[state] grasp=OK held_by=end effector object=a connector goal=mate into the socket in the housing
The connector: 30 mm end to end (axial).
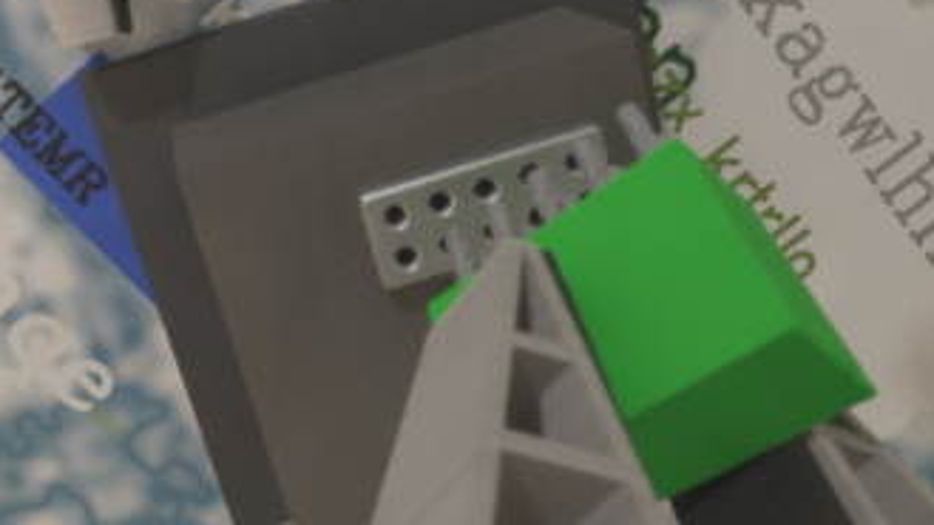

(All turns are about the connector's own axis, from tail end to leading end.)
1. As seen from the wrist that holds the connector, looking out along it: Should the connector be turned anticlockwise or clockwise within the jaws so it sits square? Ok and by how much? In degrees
Anticlockwise, 19°
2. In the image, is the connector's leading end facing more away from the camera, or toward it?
Away
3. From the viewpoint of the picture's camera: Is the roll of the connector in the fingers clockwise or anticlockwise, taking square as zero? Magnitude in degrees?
Clockwise, 19°
